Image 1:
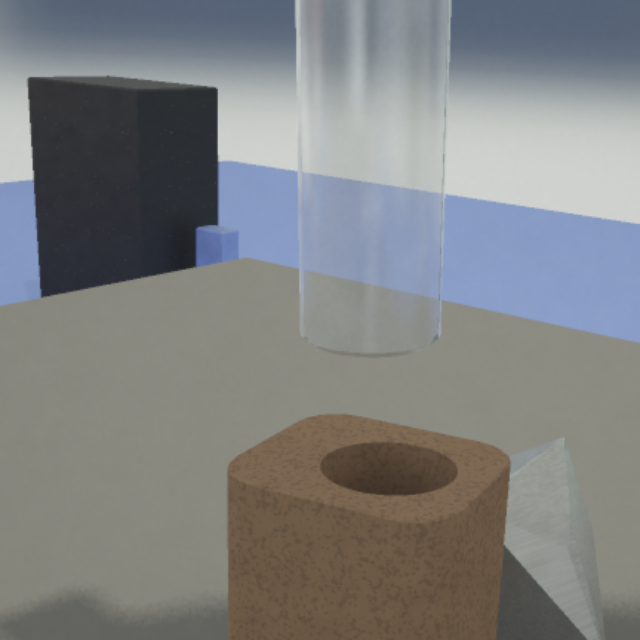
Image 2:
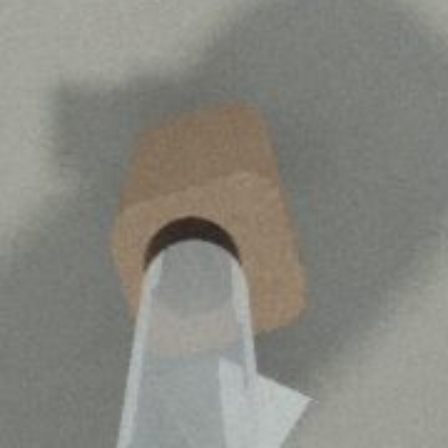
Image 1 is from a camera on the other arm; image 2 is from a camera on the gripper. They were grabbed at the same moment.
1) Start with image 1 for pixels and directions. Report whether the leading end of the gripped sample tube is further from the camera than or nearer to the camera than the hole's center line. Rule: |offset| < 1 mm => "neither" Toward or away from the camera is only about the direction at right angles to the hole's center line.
Nearer

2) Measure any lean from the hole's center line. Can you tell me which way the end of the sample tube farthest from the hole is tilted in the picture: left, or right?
Left

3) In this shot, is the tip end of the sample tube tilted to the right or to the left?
It's tilted to the right.

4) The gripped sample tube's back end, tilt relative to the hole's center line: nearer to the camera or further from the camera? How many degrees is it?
1° nearer
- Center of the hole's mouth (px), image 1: (389, 467)
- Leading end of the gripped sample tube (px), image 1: (370, 337)
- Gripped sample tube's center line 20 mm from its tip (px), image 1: (371, 208)
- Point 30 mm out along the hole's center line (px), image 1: (397, 288)
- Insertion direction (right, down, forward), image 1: [-0.05, 0.94, 0.33]
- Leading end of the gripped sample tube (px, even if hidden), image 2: (194, 291)
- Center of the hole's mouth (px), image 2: (192, 266)
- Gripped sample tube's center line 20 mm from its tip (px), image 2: (193, 338)
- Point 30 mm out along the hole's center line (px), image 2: (189, 332)
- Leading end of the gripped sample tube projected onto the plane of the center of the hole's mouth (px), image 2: (196, 246)
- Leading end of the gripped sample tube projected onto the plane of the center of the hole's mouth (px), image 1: (365, 472)
